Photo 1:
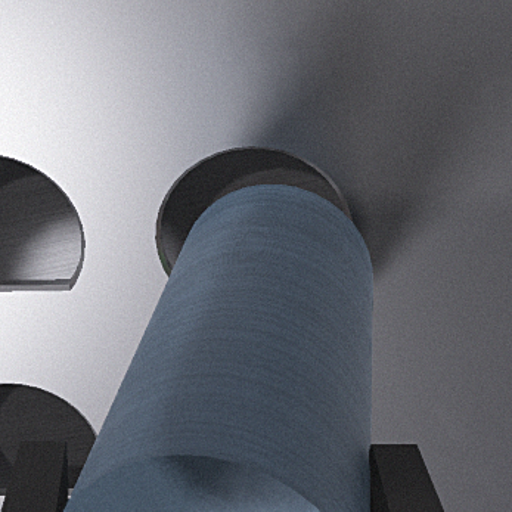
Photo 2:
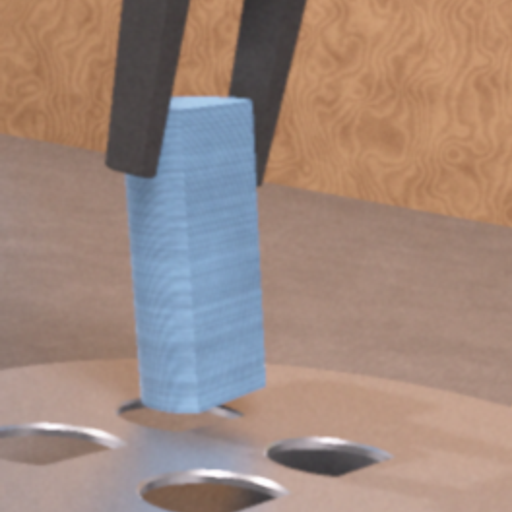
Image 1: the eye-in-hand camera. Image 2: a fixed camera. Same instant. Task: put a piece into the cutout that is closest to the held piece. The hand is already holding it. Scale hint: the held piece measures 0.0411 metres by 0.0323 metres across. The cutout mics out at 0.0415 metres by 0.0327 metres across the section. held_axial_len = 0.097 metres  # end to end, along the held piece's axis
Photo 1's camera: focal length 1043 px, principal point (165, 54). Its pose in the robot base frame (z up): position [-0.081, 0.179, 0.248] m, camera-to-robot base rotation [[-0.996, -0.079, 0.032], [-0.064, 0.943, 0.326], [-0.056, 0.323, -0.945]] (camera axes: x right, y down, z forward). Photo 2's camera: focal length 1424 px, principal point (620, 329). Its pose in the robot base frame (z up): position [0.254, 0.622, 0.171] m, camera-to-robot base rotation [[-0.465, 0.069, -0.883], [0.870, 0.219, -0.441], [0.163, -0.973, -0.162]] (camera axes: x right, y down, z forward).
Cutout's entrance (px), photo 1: (253, 236)
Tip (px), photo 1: (275, 274)
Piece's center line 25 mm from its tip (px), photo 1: (263, 330)
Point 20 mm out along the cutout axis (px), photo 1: (256, 285)
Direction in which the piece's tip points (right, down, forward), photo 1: [0.20, -0.22, 0.96]
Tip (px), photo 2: (205, 394)
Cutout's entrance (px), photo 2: (182, 414)
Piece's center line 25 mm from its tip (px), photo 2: (201, 322)
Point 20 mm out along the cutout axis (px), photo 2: (188, 356)
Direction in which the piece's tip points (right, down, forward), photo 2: [-0.01, 0.97, 0.25]
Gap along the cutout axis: 0.0075 m
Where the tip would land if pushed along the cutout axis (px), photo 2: (203, 416)
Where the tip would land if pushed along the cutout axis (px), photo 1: (274, 257)

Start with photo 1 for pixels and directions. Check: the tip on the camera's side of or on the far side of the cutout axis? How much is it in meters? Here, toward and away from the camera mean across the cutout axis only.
0.0053 m to the far side

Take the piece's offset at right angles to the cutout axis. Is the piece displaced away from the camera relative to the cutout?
Yes

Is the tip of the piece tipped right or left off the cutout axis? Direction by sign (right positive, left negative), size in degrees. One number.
8

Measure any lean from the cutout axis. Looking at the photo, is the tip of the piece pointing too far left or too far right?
It's pointing too far right.

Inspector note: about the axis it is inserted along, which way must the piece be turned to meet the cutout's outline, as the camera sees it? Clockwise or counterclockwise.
counterclockwise

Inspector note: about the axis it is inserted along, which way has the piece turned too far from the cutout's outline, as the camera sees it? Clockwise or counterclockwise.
clockwise

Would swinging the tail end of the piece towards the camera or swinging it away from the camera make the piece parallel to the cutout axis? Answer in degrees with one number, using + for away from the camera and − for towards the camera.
6
